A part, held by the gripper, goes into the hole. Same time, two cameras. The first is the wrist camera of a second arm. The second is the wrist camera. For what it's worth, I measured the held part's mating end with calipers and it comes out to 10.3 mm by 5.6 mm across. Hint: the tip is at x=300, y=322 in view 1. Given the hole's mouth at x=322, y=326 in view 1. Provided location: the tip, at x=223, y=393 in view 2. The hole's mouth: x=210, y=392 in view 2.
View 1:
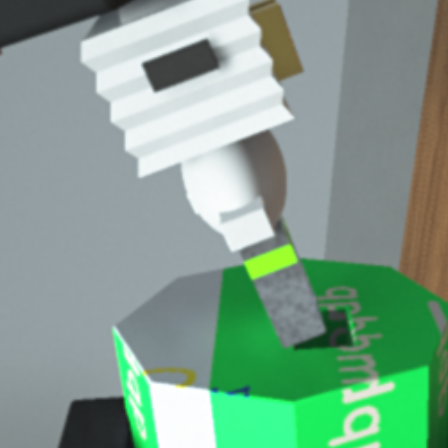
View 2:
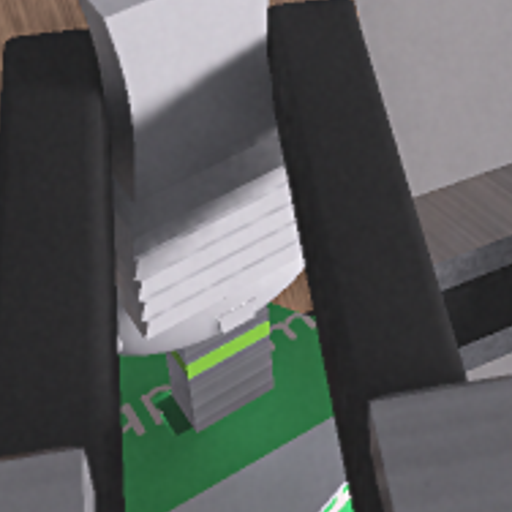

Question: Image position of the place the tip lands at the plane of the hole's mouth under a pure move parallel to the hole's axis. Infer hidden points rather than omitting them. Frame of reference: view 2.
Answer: x=226, y=401

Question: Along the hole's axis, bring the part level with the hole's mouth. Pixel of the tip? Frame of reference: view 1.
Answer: x=300, y=330

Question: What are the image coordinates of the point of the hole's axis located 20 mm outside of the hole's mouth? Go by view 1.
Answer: x=316, y=174

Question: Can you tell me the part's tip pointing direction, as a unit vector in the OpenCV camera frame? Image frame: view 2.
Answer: [0.03, 0.82, 0.58]

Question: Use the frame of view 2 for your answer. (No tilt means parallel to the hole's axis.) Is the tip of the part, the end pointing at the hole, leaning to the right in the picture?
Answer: No

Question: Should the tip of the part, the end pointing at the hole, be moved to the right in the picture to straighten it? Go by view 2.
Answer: Yes

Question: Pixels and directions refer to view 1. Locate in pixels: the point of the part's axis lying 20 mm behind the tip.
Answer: x=239, y=181

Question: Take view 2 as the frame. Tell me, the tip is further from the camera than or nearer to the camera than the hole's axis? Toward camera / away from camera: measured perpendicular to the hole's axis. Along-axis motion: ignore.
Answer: nearer

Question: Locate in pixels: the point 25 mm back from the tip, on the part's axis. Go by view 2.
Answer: x=206, y=249

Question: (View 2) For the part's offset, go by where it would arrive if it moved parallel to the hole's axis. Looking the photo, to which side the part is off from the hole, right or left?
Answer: Right

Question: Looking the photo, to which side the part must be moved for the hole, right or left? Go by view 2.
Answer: Left

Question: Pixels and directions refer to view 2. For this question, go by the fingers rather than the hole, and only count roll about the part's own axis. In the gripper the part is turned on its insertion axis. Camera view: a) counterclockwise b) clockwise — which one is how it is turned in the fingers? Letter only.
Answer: a

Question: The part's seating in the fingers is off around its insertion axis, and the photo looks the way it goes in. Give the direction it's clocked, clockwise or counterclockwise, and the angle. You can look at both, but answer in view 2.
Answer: counterclockwise, 24°

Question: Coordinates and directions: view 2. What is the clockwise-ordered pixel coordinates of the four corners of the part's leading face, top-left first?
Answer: x=175, y=398, x=247, y=357, x=271, y=389, x=198, y=432

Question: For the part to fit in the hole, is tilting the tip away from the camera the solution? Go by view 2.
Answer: No

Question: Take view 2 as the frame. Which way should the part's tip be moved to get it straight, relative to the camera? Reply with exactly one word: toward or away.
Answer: toward

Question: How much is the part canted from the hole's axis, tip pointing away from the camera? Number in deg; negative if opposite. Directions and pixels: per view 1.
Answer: 4

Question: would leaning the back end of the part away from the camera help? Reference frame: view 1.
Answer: yes
